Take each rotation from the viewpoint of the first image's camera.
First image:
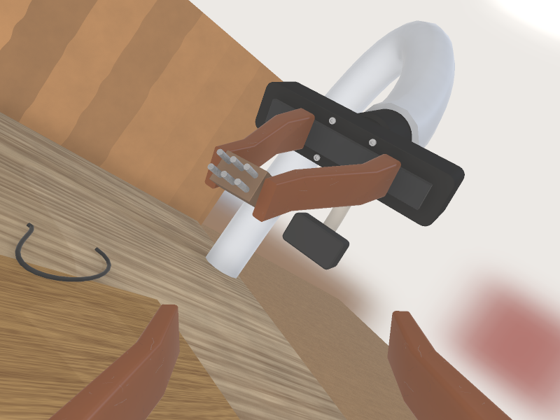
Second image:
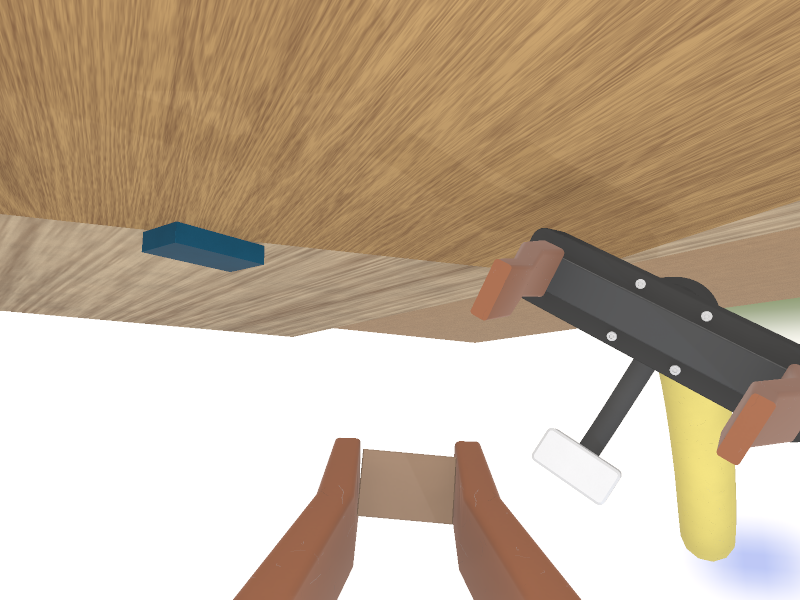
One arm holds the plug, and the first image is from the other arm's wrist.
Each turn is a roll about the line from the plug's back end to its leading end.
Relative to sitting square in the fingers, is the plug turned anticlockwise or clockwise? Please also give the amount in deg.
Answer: anticlockwise, 3 degrees

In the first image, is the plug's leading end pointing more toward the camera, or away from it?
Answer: toward
